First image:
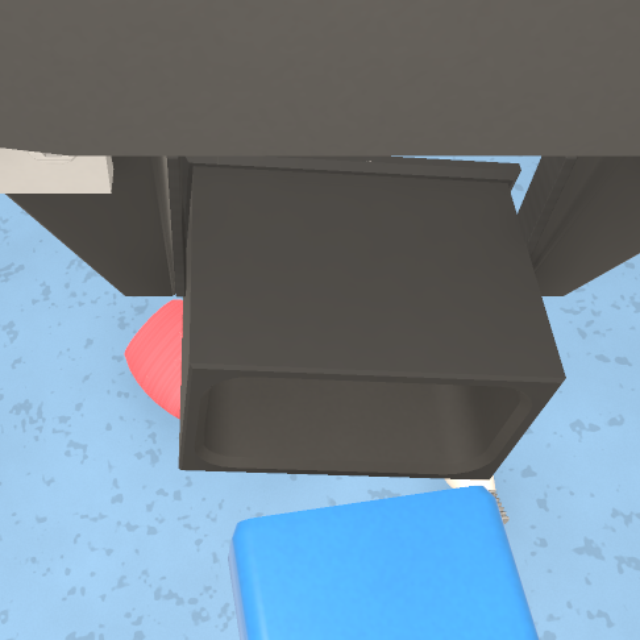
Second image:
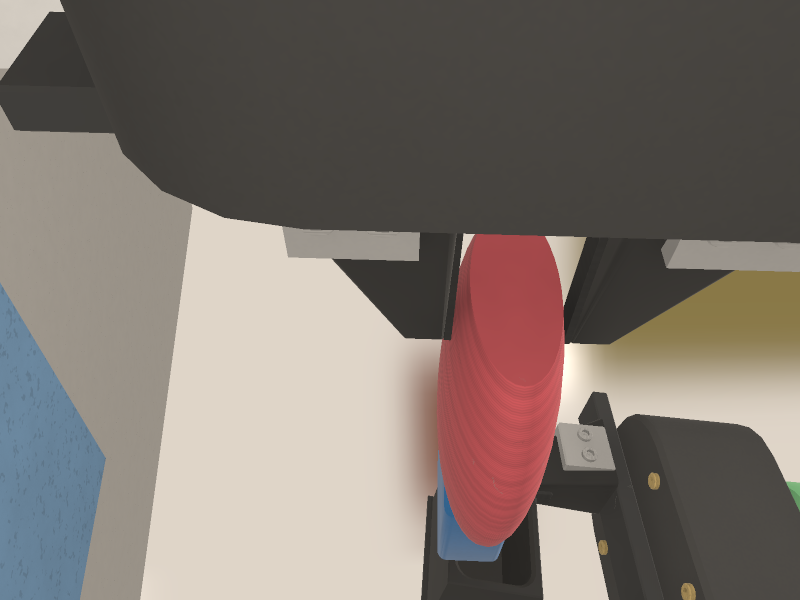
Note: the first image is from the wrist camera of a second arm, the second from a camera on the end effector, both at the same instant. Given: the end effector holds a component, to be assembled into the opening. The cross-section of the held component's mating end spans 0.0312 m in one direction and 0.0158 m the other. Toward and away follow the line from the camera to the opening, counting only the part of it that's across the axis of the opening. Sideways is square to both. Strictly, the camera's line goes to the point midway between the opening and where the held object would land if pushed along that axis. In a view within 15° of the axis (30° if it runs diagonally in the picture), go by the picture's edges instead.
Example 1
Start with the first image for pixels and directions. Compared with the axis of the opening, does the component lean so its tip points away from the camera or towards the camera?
towards
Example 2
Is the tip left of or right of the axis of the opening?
left
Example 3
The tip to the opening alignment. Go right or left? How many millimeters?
1 mm right
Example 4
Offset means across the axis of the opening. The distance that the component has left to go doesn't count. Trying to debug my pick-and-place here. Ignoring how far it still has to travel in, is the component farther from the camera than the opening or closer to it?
Farther
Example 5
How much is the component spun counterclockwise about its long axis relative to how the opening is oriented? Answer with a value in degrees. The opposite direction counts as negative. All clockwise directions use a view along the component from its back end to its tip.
+4
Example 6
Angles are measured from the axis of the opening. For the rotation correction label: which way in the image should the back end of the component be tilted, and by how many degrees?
Left, 7°
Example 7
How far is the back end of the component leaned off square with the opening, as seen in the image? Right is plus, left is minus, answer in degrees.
7°
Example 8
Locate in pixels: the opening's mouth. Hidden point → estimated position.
(356, 430)
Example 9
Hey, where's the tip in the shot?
(354, 517)
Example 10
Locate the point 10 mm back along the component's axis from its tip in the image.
(373, 604)
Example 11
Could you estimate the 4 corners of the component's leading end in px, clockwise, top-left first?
(237, 520), (489, 483), (454, 514), (231, 547)
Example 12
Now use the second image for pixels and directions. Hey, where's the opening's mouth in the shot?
(494, 517)
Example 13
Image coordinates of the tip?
(466, 503)
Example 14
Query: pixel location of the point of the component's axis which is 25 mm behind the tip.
(475, 464)
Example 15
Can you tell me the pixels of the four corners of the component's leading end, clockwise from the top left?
(438, 452), (491, 454), (496, 560), (438, 558)
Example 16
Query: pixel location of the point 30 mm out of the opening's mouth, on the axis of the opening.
(526, 459)
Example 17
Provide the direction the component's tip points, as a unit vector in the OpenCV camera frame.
[-0.01, 0.62, 0.78]
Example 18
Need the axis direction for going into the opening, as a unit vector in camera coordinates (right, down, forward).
[-0.17, 0.72, 0.68]
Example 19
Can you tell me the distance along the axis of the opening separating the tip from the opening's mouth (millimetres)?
7
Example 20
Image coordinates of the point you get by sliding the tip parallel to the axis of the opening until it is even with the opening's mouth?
(460, 515)
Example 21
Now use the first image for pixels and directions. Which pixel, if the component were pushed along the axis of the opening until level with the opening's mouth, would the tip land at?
(348, 466)
